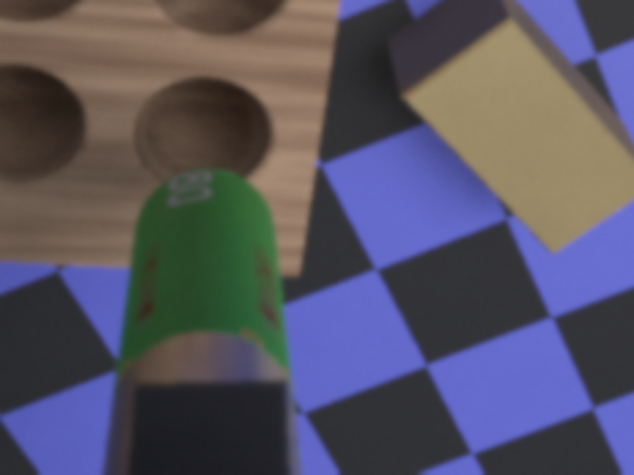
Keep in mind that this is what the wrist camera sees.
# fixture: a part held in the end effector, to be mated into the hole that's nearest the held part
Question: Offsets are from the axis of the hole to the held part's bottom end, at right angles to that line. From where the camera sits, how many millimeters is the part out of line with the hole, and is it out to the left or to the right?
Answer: 1 mm, to the right
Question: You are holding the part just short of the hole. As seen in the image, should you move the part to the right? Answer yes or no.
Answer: No
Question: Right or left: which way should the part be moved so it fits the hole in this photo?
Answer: left
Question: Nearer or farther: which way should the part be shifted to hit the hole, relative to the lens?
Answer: Farther
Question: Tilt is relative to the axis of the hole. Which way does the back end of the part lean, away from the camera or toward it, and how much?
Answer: Toward the camera, 13 degrees.
